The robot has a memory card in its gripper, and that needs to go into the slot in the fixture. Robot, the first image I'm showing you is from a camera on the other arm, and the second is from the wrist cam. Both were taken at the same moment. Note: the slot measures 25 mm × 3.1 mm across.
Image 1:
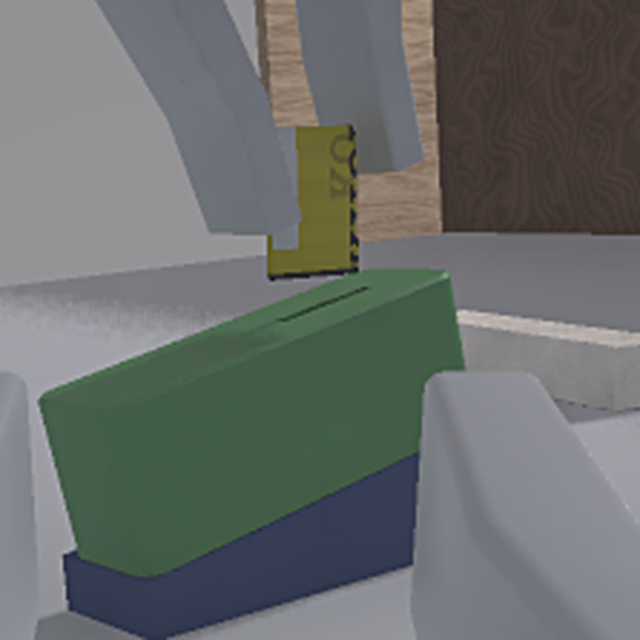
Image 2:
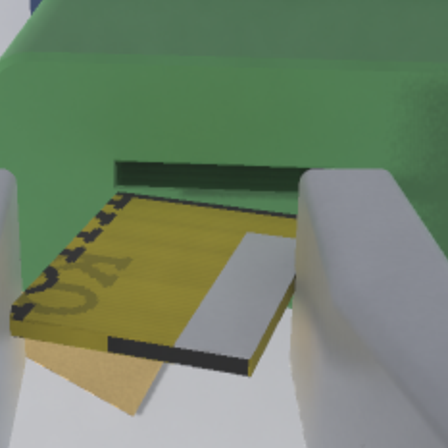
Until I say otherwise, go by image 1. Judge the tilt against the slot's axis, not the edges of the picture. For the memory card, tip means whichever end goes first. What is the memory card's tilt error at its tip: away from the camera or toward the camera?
The tip is off by 7.8° toward the camera.
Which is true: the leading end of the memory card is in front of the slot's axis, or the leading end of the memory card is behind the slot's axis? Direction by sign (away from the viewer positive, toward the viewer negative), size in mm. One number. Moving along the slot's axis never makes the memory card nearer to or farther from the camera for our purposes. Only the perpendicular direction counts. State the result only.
+1
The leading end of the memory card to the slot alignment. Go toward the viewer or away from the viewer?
toward
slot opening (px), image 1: (324, 303)
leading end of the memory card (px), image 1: (313, 277)
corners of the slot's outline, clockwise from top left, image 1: (276, 320), (361, 287), (370, 287), (285, 321)
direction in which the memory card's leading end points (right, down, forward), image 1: [0.04, 0.98, 0.20]
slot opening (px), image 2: (222, 178)
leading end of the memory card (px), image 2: (218, 212)
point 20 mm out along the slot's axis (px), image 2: (211, 252)
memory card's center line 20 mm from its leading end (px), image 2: (163, 289)
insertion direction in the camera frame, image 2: [0.12, -0.45, 0.89]
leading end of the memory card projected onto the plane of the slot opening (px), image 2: (221, 191)
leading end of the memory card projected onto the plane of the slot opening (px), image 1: (319, 303)
